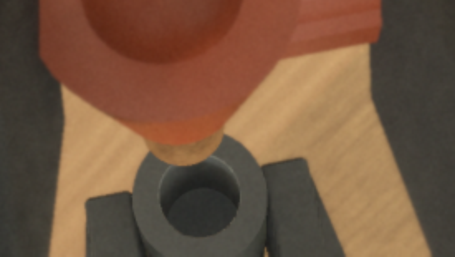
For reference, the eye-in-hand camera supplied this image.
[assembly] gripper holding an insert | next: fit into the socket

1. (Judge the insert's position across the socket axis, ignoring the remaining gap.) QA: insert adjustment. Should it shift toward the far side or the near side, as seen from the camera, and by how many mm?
Near side, 2 mm
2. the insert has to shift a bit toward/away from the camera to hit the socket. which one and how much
toward, 2 mm
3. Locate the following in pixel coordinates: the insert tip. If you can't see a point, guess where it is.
(182, 124)
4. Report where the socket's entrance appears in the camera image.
(199, 195)
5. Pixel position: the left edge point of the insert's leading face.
(143, 130)
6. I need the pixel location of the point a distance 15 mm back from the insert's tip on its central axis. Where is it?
(174, 70)
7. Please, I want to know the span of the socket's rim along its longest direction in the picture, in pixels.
82
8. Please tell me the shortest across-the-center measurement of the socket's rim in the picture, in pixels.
80
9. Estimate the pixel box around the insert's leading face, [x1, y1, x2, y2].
[142, 86, 222, 164]
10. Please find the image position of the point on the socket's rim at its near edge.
(205, 236)
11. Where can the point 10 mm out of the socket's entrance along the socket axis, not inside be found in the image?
(195, 168)
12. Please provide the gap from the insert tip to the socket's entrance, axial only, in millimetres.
18
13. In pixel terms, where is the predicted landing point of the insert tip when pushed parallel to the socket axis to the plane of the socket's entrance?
(190, 176)
